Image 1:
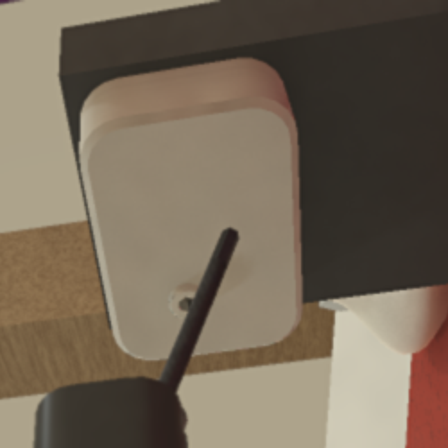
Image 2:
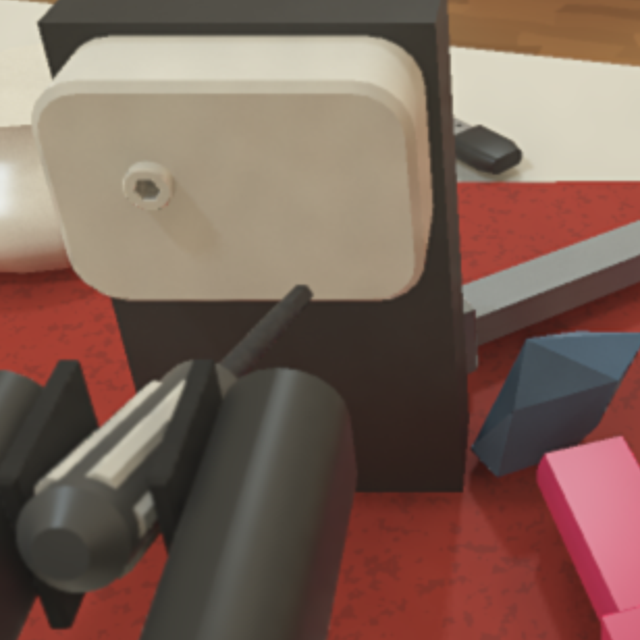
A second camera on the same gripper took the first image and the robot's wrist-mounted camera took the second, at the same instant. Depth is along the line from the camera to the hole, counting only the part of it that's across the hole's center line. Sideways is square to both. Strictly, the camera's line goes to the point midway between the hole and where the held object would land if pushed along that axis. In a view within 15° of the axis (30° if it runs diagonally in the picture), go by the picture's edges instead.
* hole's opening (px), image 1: [187, 305]
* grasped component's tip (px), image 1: [231, 234]
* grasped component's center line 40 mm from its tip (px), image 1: [173, 373]
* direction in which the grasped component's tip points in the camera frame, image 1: [0.34, -0.73, 0.60]
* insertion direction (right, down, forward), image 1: [0.00, -0.70, 0.72]
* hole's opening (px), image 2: [146, 190]
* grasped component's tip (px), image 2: [302, 294]
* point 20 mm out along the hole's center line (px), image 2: [110, 255]
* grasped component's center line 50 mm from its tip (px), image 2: [201, 402]
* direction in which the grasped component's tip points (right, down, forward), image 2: [0.04, -0.24, 0.97]
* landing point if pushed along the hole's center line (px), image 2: [318, 240]
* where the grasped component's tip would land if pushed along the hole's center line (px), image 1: [223, 191]
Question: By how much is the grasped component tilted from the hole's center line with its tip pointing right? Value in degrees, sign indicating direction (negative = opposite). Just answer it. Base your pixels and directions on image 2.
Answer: 11.4
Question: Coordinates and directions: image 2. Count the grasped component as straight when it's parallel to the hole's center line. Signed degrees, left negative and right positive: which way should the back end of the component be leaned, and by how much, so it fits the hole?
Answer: +11.4°
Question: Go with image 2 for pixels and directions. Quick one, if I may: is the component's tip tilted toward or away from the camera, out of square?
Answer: Away
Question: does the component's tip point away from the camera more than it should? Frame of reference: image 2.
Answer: yes
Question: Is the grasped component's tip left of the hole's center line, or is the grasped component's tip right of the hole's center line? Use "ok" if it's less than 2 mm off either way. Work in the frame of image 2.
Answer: right
